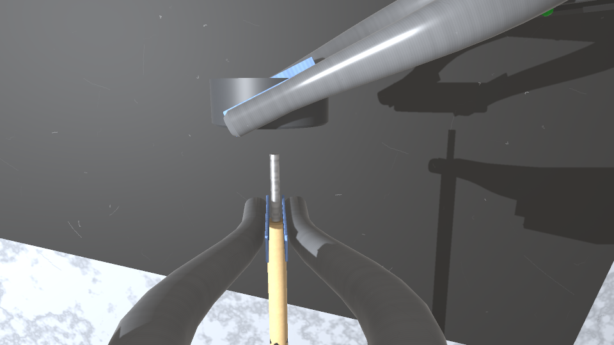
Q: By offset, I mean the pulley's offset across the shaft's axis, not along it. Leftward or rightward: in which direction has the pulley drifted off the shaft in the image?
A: Leftward
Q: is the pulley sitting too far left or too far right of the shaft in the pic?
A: too far left
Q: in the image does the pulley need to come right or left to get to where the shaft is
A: right
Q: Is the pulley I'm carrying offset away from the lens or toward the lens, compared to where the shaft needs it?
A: It's offset away from the lens.
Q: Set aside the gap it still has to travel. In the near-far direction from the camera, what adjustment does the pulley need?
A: Move it nearer the camera.
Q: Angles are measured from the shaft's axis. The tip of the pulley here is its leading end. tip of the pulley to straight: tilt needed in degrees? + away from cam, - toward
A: +3°
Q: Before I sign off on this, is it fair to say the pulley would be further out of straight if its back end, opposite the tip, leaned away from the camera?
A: Yes
